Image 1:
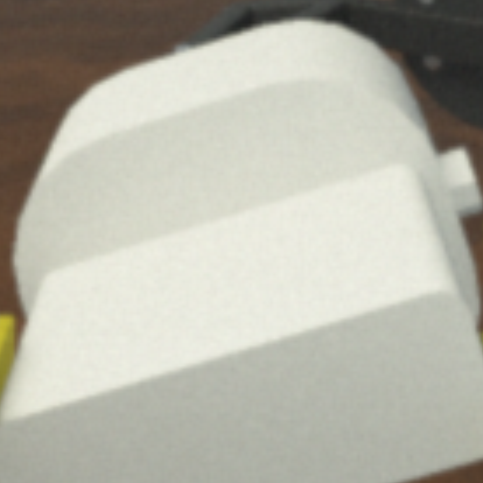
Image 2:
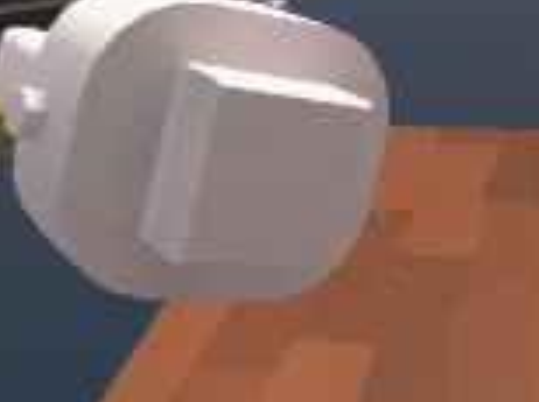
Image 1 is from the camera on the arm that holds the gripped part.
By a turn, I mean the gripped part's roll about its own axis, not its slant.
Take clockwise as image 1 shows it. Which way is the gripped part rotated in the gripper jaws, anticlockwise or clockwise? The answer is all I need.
anticlockwise

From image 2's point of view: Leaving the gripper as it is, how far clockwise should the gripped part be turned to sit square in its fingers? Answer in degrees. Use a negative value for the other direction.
-19.7

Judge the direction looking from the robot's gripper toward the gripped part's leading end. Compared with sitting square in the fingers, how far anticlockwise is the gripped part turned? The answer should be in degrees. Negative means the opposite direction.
+19.7

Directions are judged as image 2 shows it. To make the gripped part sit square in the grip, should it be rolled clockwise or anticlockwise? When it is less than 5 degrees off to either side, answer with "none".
anticlockwise
